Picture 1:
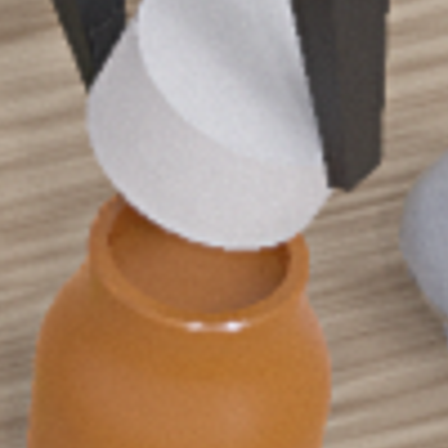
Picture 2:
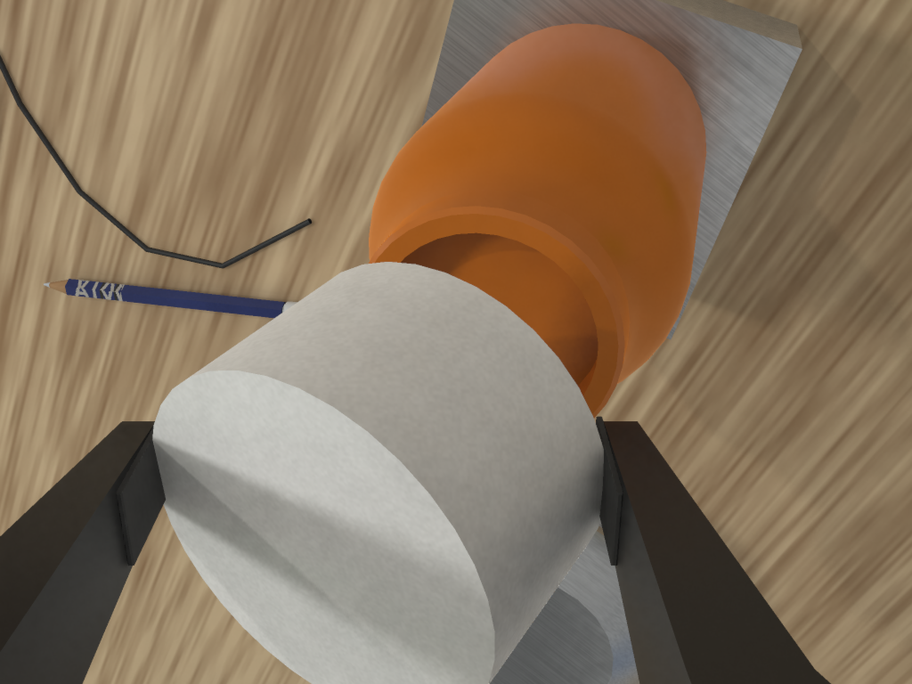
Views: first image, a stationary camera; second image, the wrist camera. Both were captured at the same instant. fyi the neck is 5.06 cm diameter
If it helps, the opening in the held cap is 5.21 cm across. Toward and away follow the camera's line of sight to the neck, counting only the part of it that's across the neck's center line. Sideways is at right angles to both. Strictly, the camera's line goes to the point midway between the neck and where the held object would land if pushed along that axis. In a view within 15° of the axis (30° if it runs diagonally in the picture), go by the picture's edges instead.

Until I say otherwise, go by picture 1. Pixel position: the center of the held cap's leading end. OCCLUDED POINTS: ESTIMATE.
(205, 145)

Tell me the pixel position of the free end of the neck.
(198, 247)

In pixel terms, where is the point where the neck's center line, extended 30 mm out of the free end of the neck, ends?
(211, 152)

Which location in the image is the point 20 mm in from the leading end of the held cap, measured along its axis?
(240, 91)

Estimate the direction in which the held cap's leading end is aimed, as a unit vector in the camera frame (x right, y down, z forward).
[-0.22, 0.64, 0.73]

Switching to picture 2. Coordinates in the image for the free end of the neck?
(484, 339)

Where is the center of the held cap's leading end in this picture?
(439, 428)

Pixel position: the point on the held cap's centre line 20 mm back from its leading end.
(360, 505)

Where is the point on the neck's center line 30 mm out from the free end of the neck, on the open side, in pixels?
(439, 428)

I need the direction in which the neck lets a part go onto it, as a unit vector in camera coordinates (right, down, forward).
[0.25, -0.46, 0.85]

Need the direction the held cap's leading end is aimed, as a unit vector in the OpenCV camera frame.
[0.53, -0.47, 0.70]

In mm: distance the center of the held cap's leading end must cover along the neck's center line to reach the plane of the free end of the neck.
32.8 mm

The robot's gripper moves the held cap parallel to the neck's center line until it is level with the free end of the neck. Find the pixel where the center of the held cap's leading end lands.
(488, 331)

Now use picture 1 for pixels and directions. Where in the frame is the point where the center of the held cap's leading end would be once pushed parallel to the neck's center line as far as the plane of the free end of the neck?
(191, 249)

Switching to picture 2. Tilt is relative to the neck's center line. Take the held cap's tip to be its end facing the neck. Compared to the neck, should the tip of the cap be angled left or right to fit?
Left.

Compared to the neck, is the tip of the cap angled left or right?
Right.

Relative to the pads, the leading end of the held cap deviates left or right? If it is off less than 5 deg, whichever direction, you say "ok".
right

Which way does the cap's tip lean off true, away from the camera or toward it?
Toward

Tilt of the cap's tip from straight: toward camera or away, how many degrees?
Toward, 11°

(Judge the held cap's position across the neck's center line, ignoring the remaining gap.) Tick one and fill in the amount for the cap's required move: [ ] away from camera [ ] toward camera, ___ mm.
Away from camera, 2.0 mm
